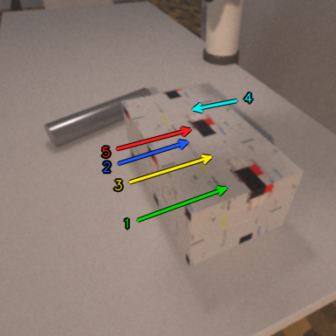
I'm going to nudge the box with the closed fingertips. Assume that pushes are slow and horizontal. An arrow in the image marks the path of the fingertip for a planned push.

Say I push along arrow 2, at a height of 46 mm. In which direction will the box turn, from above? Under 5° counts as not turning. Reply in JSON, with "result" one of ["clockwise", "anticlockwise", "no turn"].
{"result": "clockwise"}

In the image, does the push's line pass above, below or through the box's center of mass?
Above it

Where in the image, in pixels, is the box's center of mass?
[197, 159]
